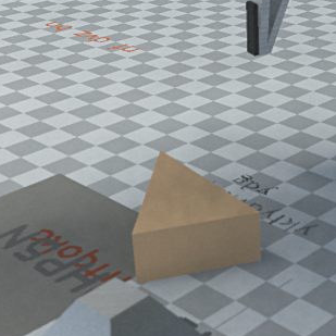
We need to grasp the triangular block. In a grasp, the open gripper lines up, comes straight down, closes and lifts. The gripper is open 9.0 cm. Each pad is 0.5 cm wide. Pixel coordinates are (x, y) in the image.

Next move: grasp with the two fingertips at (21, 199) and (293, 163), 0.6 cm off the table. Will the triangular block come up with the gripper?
Yes
